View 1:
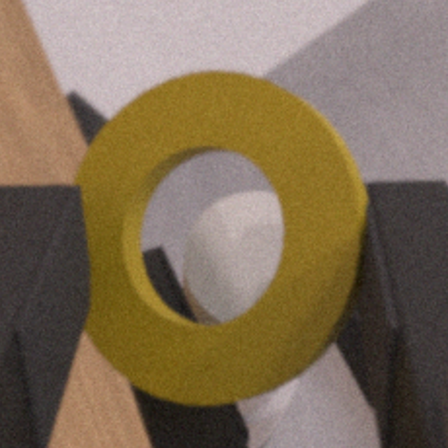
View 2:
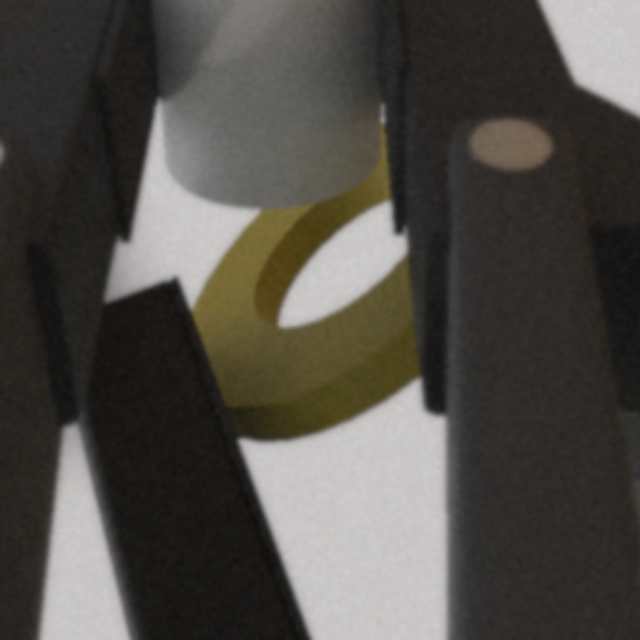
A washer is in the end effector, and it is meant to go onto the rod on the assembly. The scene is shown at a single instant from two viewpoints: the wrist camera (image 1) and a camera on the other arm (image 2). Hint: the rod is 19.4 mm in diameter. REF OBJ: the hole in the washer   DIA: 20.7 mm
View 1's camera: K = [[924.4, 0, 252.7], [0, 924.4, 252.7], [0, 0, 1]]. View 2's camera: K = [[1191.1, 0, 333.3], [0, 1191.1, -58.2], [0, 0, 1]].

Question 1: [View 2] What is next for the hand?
Tilt the washer's tail end 33 degrees left and 4 degrees farther from the camera, pivoting on its leading end. Shift the washer 6.0 mm left and 0.9 mm closer to the camera. Then push it straight on.
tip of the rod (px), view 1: [258, 259]
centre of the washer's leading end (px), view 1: [215, 238]
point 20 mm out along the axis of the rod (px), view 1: [273, 195]
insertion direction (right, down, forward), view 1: [-0.08, 0.36, 0.93]
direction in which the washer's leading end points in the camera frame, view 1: [0.42, 0.06, 0.90]
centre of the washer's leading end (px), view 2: [342, 240]
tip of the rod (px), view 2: [273, 149]
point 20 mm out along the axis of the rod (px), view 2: [282, 332]
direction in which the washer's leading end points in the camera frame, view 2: [-0.57, -0.78, -0.25]
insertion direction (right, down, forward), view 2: [-0.02, -0.94, -0.35]
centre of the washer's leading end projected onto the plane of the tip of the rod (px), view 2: [340, 141]
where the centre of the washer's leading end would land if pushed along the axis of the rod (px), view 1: [212, 269]

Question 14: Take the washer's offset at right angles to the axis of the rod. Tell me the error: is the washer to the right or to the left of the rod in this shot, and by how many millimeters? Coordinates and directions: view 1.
To the left, 5.6 millimeters

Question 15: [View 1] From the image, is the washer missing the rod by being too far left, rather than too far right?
Yes

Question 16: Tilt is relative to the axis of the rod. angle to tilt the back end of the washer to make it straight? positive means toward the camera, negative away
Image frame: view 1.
-22°
